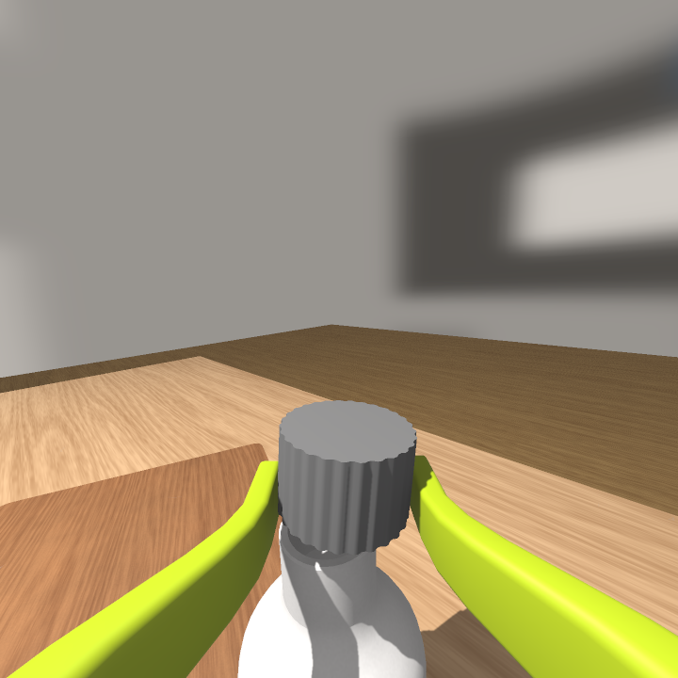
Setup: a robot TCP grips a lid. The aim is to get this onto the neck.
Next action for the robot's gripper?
Tilt the lid's rear end 5° to the left, pivoting on its lower end. Move the lid 4.7 mm to the left and 5.4 mm further from the camera. Then guide it straight on.
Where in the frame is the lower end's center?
(342, 499)
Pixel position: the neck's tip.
(327, 524)
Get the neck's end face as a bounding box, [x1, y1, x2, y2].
[280, 493, 373, 566]
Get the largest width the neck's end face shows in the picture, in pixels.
93
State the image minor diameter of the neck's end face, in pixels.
73
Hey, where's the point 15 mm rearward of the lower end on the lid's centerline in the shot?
(346, 448)
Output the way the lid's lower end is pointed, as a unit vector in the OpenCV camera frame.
[-0.06, 0.99, 0.16]
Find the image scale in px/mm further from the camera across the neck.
2.6
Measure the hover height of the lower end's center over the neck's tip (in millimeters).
12.5
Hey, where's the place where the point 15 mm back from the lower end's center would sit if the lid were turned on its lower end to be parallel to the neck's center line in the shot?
(341, 448)
